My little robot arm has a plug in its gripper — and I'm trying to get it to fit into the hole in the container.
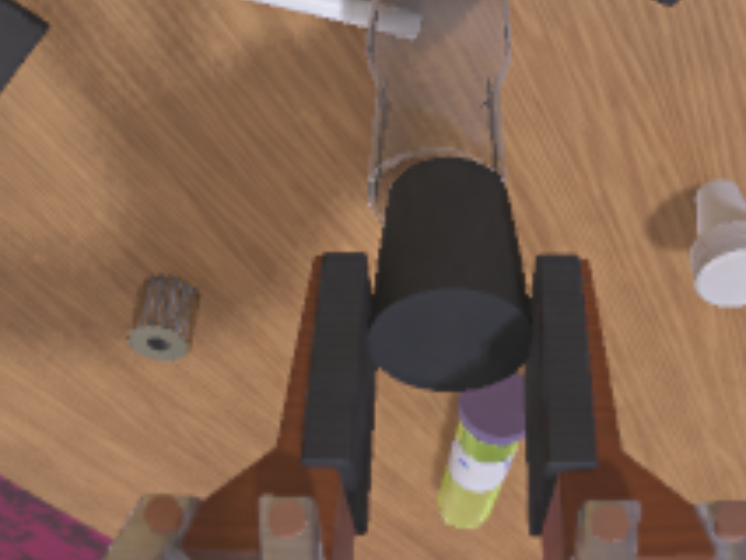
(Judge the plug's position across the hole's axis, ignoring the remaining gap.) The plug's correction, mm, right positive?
-2.0 mm
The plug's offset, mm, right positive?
2.0 mm
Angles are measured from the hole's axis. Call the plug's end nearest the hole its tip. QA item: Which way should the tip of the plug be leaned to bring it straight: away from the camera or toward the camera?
The tip should be leaned 4° toward the camera.
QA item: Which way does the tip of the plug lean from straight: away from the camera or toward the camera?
The tip leans 4° away from the camera.
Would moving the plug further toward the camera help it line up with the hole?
No
